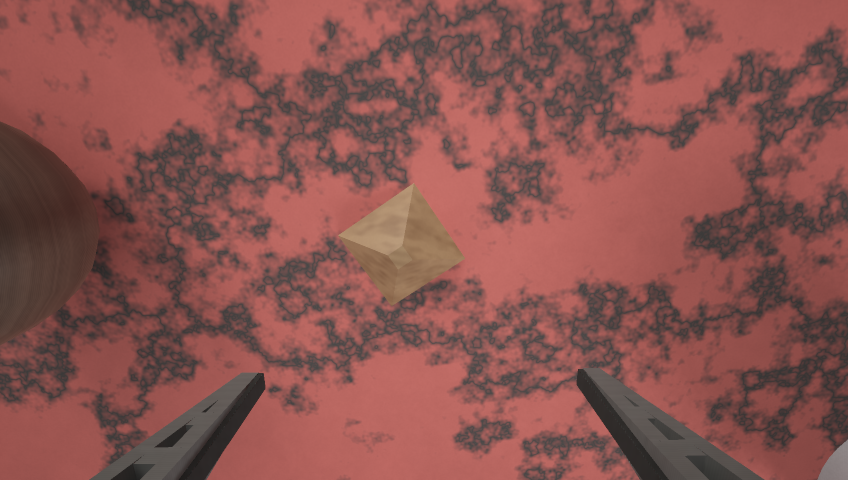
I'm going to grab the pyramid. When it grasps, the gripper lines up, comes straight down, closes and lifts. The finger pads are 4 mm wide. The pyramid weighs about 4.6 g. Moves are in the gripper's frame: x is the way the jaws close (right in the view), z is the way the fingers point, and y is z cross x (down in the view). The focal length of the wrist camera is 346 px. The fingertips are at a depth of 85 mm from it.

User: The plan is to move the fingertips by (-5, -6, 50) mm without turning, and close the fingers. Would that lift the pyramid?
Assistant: No.

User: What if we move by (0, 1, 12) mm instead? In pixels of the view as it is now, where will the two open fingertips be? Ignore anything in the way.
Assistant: (284, 356) and (557, 353)

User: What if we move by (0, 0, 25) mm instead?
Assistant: (299, 330) and (541, 327)
